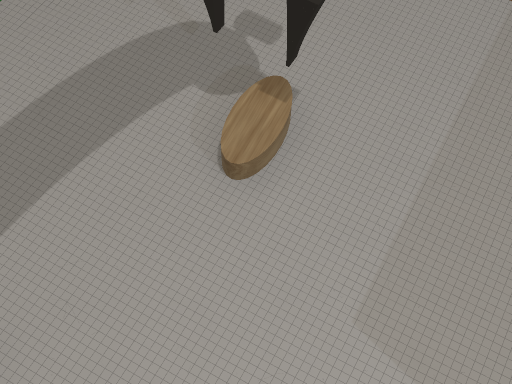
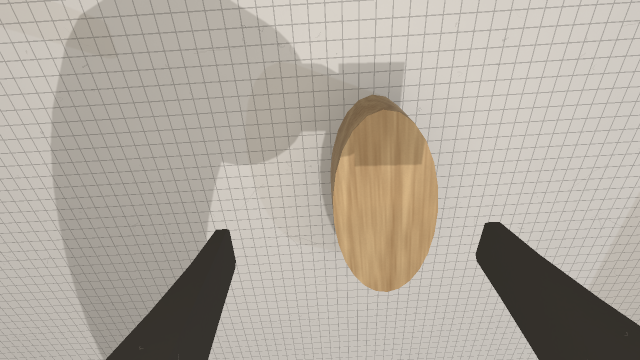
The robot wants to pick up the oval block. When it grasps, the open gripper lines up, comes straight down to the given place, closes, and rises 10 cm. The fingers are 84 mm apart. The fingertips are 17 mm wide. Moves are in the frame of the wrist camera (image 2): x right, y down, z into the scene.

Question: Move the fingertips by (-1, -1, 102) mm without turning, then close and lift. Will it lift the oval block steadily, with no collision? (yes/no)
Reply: no

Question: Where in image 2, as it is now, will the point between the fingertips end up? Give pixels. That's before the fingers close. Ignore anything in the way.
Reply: (336, 209)

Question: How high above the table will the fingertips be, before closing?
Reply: 8 mm
